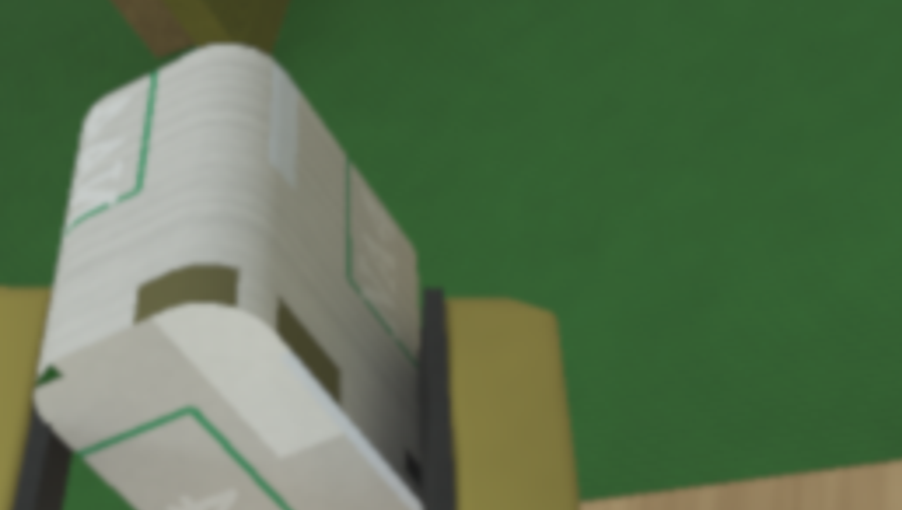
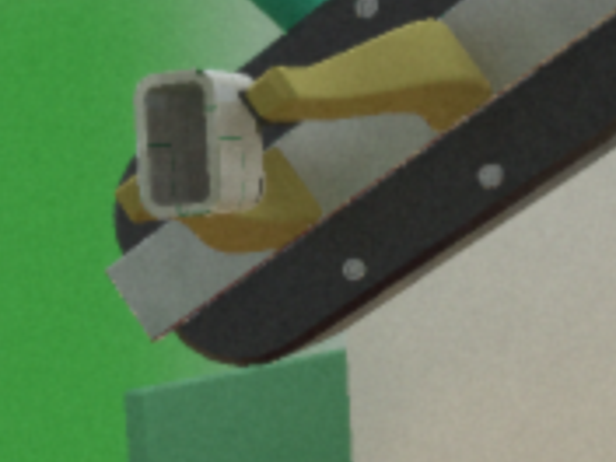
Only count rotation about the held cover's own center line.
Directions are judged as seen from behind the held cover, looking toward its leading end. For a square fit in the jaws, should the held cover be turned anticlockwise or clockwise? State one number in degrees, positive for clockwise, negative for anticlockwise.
+31
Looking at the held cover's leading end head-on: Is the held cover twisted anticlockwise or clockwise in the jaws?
Clockwise
